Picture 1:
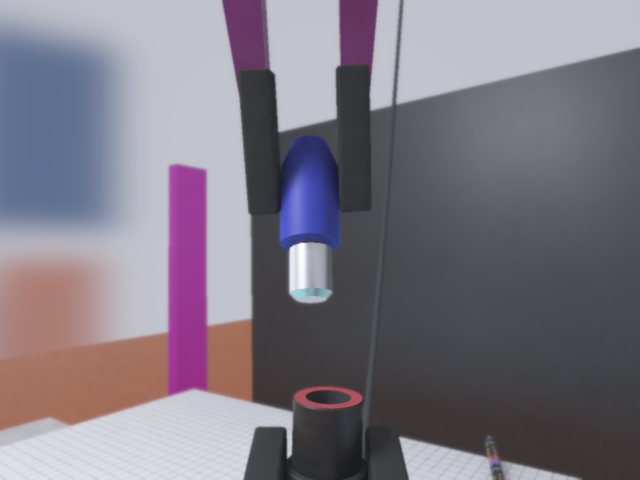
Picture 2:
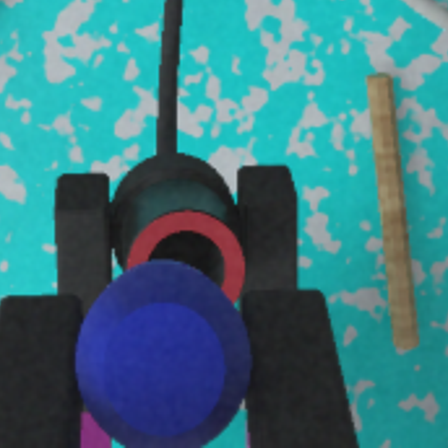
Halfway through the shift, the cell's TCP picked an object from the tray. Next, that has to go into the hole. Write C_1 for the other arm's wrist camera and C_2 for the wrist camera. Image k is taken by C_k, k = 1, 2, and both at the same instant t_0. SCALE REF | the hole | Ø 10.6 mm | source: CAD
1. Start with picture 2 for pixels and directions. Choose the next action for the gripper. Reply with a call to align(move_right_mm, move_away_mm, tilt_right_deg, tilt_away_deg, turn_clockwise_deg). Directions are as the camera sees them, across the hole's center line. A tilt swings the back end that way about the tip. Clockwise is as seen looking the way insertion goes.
align(4.3, 2.5, 0, 18, 0)
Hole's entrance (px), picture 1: (328, 396)
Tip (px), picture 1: (311, 299)
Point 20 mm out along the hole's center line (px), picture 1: (330, 309)
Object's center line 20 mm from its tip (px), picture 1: (310, 221)
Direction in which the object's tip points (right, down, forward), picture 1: [0.02, 0.94, -0.35]
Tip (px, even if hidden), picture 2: (161, 326)
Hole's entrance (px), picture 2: (185, 270)
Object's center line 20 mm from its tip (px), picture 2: (162, 342)
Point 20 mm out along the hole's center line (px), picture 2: (200, 332)
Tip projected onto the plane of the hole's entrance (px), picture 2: (150, 259)
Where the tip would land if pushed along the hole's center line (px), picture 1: (308, 394)
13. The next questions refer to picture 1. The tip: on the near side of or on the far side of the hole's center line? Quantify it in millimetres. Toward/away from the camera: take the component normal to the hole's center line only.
Far side, 1.8 mm
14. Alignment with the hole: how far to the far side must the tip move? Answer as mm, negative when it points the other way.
-1.8
